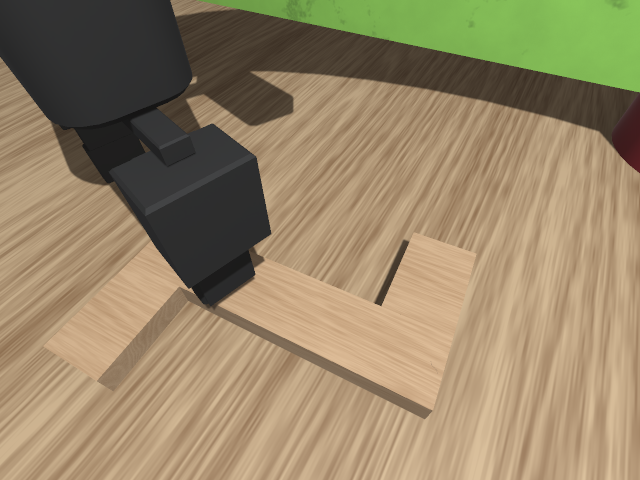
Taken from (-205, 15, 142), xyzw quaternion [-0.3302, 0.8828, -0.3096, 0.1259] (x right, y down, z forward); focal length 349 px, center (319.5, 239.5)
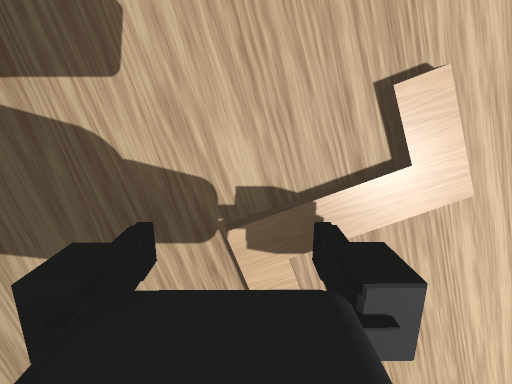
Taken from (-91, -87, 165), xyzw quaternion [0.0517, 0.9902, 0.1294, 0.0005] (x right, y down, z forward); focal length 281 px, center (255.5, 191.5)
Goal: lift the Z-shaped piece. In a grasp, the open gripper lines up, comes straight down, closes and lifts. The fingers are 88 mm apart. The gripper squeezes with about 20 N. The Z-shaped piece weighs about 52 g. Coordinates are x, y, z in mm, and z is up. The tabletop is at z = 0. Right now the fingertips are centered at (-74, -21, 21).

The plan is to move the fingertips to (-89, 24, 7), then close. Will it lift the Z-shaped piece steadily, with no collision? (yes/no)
yes

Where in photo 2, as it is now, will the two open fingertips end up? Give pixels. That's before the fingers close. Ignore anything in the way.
(200, 295) and (335, 294)

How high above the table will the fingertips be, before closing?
7 mm

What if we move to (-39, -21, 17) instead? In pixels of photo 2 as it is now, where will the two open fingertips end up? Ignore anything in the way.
(96, 245) and (250, 245)

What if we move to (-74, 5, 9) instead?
(169, 272) and (311, 271)

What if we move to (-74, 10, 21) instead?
(165, 290) and (315, 289)

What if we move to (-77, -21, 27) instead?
(157, 246) and (321, 246)

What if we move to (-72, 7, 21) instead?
(162, 286) and (312, 285)

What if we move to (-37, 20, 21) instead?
(108, 311) and (255, 311)
